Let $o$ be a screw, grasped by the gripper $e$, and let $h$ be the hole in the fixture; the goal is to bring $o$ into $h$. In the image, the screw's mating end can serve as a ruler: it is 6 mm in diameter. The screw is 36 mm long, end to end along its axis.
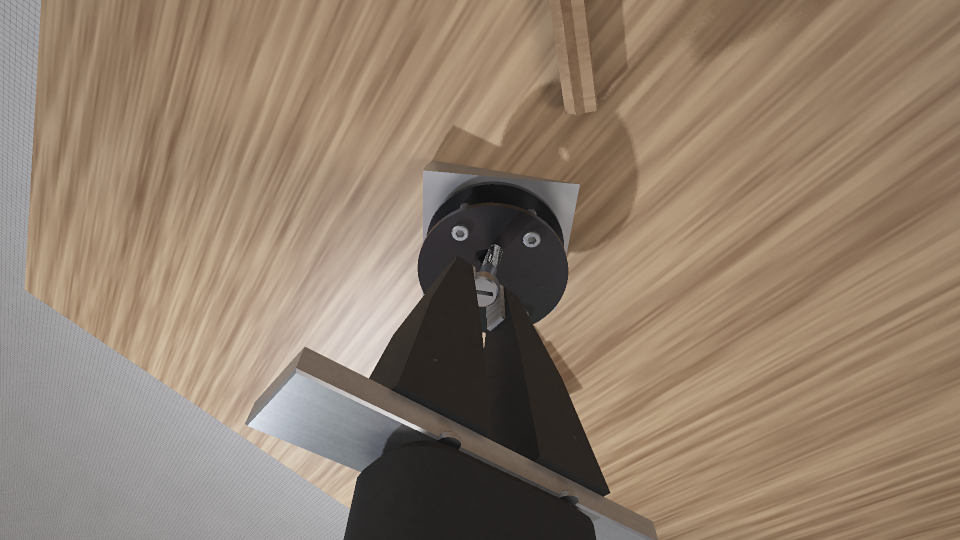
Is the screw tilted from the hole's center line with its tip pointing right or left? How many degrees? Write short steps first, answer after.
Tip at (495, 251)
30 mm back along its center line: (484, 284)
If it were straight, that would be at (491, 294)
The difference has a component of 8.7 px left
At about 2.89 px/mm, that's 8.7 / 2.89 = 3.0 mm
Its back end leans asin(3.0 / 30) = 6° that way, so its tip points right
So: Right, 6°
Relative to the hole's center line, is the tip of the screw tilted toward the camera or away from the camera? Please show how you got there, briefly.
Tip at (495, 251)
30 mm back along its center line: (484, 284)
If it were straight, that would be at (491, 294)
The difference has a component of 8.1 px toward the camera
At about 2.38 px/mm, that's 8.1 / 2.38 = 3.4 mm
Its back end leans asin(3.4 / 30) = 7° that way, so its tip points away from the camera
So: Away
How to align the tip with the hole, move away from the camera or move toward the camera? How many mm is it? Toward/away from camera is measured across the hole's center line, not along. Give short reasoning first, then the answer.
Tip at (495, 251), hole at (486, 258)
Gap along the axis ≈ 1.7 mm
Pushed straight in, it lands at (495, 248)
Its miss has a component of 10.1 px toward the camera
Scale that way ≈ 2.12 px/mm
Offset = 10.1 / 2.12 = 4.8 mm
So: Away, 4.8 mm
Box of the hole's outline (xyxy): [477, 250, 495, 265]
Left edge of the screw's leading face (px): (488, 250)
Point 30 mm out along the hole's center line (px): (481, 301)
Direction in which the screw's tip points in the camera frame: [0.16, -0.42, 0.89]
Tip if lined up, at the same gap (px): (486, 260)
